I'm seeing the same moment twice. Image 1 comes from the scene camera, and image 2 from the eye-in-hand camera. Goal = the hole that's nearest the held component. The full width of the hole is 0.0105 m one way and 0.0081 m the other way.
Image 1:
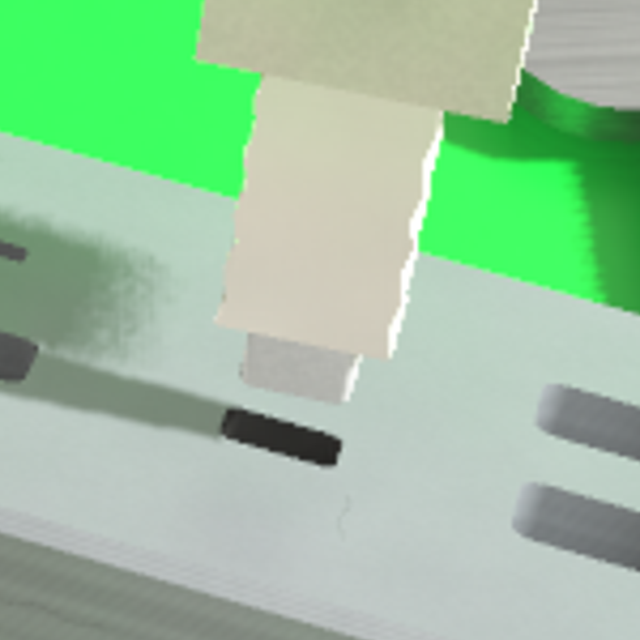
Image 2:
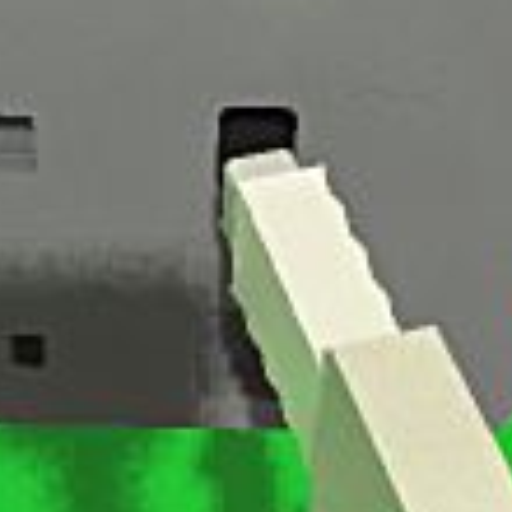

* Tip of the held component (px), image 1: (299, 371)
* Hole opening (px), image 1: (281, 437)
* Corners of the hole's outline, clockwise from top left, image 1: (228, 404), (344, 438), (334, 470), (216, 435)
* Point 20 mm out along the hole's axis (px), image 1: (346, 223)
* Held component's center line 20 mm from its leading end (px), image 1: (335, 183)
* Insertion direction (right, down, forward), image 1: [-0.20, 0.83, 0.51]
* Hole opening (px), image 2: (256, 149)
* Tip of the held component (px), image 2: (255, 188)
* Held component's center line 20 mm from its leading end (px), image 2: (320, 331)
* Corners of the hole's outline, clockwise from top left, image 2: (218, 106), (298, 108), (292, 190), (216, 189)
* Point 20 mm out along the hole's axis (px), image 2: (257, 279)
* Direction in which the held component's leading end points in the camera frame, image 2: [-0.28, -0.77, 0.57]
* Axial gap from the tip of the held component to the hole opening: 6 mm
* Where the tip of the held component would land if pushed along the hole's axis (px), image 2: (255, 150)
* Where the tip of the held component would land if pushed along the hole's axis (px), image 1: (279, 436)
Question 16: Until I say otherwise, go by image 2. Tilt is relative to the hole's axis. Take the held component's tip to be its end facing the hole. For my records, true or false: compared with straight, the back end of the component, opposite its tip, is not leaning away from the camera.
False
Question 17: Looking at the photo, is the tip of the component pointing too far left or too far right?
It's pointing too far left.
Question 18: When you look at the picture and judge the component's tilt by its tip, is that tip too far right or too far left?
The tip is too far left.
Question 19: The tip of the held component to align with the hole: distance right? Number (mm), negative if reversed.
0
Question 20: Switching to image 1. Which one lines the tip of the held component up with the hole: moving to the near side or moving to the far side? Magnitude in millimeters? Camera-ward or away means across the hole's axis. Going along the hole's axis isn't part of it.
0 mm
